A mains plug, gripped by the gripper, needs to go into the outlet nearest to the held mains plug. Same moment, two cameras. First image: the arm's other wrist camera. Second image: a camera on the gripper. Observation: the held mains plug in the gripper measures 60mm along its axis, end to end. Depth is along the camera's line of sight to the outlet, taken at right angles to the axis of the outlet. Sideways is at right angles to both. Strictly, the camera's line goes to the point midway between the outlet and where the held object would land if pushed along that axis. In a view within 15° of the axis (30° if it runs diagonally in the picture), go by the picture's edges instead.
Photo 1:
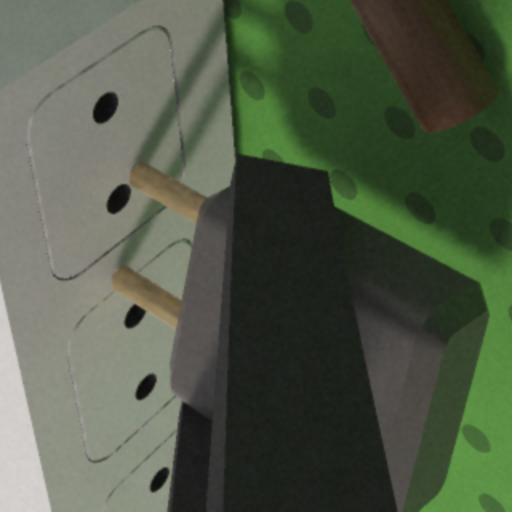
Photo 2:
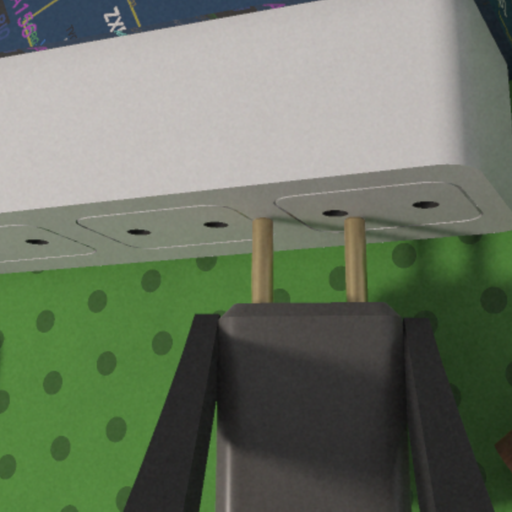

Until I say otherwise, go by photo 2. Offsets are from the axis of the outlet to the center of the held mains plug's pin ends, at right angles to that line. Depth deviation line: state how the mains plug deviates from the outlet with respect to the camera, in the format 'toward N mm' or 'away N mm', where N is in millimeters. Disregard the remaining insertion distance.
away 5.8 mm
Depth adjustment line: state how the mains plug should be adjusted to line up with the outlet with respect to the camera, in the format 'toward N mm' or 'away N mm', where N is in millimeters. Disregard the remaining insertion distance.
toward 5.8 mm
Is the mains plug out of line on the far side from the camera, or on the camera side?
On the far side from the camera, 5.8 mm.
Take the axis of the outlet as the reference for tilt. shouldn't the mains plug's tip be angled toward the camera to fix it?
no
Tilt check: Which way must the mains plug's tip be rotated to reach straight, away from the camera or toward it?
The tip must be rotated 2.3° away from the camera.
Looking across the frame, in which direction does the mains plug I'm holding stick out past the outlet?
To the left.
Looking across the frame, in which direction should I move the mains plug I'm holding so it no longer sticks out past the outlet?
To the right.
